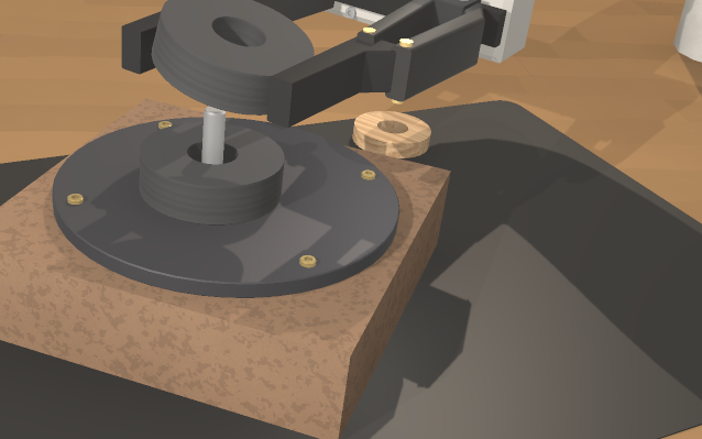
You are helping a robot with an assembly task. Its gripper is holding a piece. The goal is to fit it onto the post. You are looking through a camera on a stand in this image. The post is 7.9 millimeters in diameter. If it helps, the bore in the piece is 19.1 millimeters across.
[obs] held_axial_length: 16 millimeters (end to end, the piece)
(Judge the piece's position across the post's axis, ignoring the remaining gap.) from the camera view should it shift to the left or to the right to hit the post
to the left

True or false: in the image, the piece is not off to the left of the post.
True

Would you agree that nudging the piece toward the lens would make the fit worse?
Yes

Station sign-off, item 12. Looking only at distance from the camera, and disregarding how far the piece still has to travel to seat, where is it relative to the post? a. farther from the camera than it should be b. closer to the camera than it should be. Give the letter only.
b

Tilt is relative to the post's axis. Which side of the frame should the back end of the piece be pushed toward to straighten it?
Left

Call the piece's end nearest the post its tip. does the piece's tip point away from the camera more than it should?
yes

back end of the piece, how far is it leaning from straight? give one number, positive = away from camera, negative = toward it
-8°

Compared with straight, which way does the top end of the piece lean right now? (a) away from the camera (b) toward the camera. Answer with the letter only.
b
